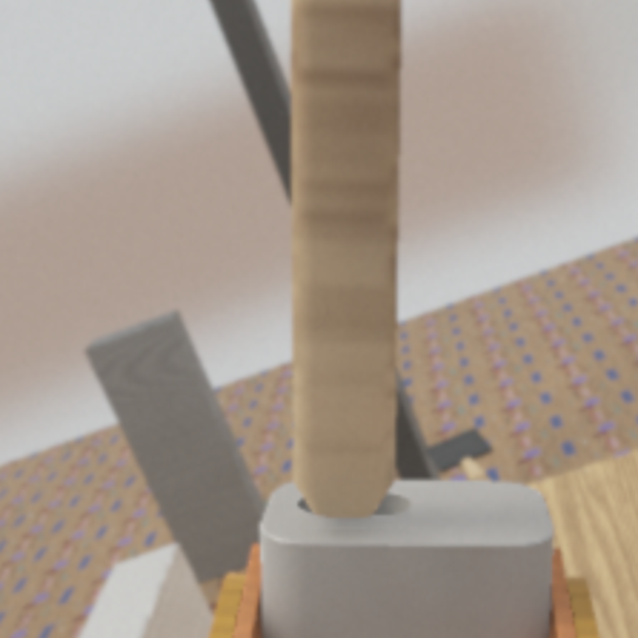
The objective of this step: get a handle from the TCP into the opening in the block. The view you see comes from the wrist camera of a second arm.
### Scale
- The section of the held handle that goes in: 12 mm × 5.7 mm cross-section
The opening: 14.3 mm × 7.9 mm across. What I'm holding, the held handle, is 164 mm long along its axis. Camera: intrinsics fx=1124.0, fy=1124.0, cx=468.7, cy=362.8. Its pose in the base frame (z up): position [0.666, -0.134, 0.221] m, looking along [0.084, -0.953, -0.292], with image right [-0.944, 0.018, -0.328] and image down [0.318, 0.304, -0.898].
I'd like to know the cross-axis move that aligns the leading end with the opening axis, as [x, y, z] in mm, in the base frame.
[-0.7, -6.3, -0.8]

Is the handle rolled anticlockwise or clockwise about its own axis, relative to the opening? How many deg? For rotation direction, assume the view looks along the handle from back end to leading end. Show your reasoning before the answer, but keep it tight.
Across its leading end, its midline runs from [313, 511] to [373, 513]
Matched to the opening, that would run from [313, 511] to [373, 512]
So it's rolled about 2° clockwise
So: 2° clockwise

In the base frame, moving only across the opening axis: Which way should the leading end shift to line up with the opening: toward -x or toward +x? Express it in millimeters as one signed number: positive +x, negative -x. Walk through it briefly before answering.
Move to the right ≈ 1.4 mm, along [-0.93, -0.08, -0.36]
Move away from the viewer ≈ 6.2 mm, along [0.10, -0.99, -0.04]
x: 1.4 × -0.93 + 6.2 × 0.1 = -0.7 mm
So: -0.7

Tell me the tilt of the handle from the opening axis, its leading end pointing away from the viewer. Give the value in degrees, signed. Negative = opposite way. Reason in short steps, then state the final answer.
If it were straight, the handle would be seen about 69° from end-on
It's seen about 69° from end-on
Its back end leans 69 - 69 = 0°
So: 0

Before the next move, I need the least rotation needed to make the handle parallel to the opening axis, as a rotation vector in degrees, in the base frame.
[0, 0, 0]

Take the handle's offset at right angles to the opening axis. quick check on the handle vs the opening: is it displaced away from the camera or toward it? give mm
toward the camera, 6.2 mm

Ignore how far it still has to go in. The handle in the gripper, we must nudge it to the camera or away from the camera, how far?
Away from the camera, 6.2 mm.

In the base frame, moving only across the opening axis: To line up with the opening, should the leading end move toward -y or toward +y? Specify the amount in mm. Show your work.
Move to the right ≈ 1.4 mm, along [-0.93, -0.08, -0.36]
Move away from the viewer ≈ 6.2 mm, along [0.10, -0.99, -0.04]
y: 1.4 × -0.08 + 6.2 × -0.99 = -6.2 mm
So: 6.2 mm -y
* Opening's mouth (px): [355, 503]
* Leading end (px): [343, 512]
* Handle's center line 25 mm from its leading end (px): [344, 307]
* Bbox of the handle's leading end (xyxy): [313, 507, 373, 517]
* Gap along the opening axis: 1.2 mm
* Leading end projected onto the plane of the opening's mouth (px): [343, 521]
